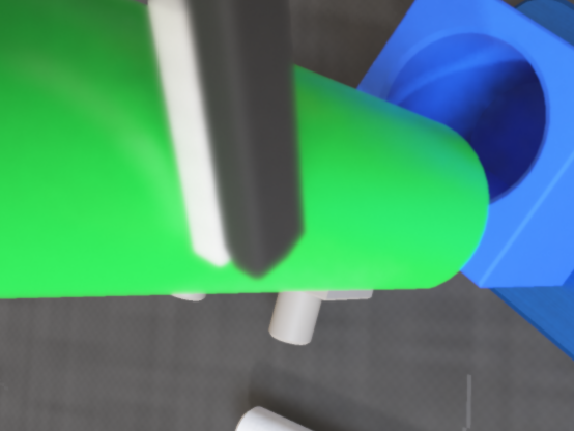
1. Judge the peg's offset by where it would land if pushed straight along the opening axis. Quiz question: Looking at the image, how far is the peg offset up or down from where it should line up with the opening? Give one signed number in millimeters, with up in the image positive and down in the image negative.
-11.2 mm
